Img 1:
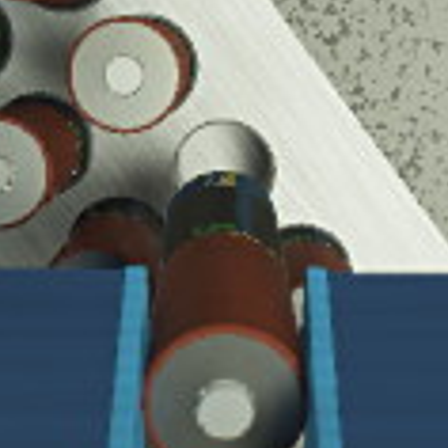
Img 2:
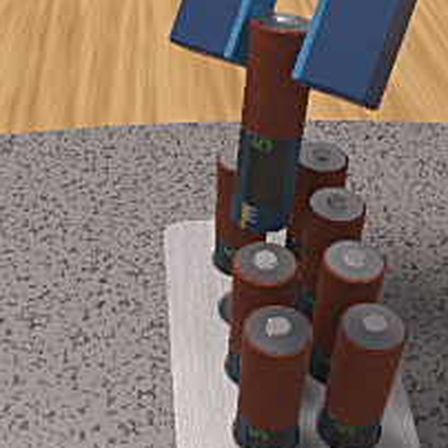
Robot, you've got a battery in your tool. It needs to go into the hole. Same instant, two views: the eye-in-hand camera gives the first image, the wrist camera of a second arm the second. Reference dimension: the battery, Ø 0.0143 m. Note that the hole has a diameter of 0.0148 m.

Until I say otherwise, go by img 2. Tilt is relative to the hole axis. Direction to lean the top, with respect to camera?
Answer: Toward the camera.
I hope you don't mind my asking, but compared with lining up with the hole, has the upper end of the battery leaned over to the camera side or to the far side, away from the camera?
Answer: Far side
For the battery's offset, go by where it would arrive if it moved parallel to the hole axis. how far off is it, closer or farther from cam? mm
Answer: farther, 3 mm
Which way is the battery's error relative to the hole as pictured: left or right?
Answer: Right
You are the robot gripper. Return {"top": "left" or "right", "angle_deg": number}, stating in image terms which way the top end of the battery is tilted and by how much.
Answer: {"top": "right", "angle_deg": 3}
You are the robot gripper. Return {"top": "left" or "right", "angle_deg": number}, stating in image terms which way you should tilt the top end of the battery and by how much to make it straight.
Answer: {"top": "left", "angle_deg": 3}
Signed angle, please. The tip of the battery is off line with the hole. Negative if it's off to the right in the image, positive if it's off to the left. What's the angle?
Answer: 3°
